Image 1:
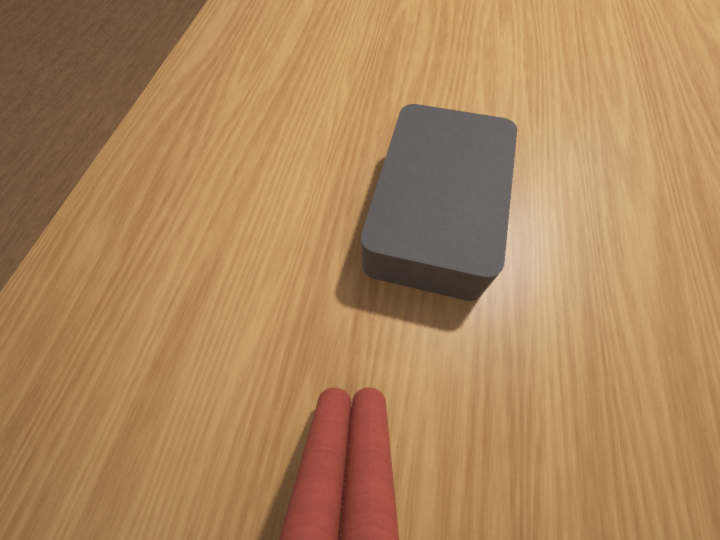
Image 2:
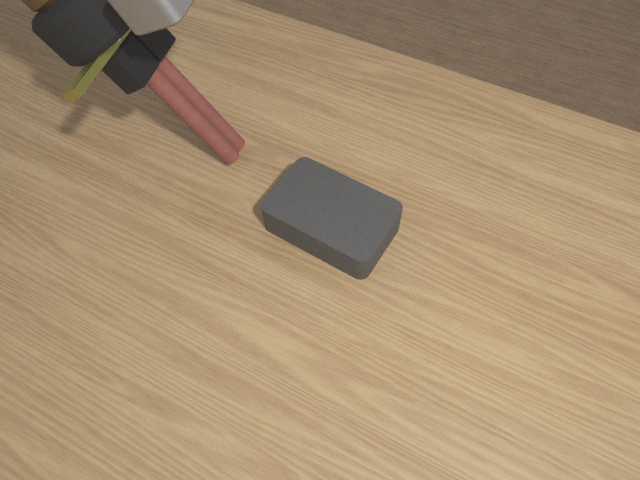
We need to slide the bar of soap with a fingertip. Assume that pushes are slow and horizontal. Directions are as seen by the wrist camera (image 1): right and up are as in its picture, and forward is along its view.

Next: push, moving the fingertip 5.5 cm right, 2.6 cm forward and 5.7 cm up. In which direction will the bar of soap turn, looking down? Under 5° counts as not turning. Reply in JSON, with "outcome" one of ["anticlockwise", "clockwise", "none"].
{"outcome": "anticlockwise"}
